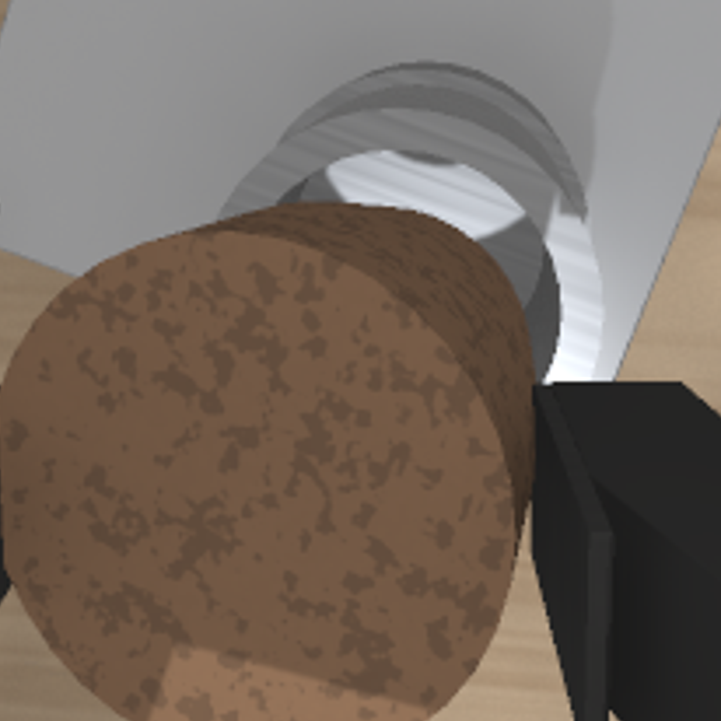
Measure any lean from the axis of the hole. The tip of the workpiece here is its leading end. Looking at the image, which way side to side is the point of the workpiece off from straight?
Right
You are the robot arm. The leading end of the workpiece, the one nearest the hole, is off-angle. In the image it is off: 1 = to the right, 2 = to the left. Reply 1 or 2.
1
